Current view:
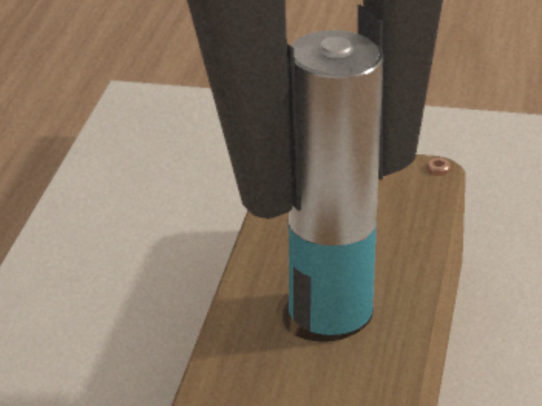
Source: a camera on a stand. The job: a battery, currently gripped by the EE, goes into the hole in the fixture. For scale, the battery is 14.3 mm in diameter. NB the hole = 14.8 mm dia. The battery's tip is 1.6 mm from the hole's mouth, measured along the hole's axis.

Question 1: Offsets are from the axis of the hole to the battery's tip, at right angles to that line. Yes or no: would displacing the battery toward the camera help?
No
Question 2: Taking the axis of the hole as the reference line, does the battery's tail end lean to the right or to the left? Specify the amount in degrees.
Right, 2°
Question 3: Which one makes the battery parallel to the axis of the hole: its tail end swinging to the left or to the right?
Left
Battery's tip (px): (330, 309)
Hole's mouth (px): (325, 309)
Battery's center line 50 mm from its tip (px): (335, 51)
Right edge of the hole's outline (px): (368, 308)
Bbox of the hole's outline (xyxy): [281, 282, 368, 338]
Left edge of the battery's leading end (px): (288, 309)
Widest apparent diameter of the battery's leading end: 84 px
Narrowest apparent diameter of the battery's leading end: 53 px
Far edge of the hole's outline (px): (324, 282)
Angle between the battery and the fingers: 2°
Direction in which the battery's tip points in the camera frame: [-0.06, 0.80, 0.59]
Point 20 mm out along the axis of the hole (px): (321, 215)
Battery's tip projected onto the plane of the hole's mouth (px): (331, 316)
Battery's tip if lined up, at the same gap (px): (324, 302)
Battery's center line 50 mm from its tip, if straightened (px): (322, 51)
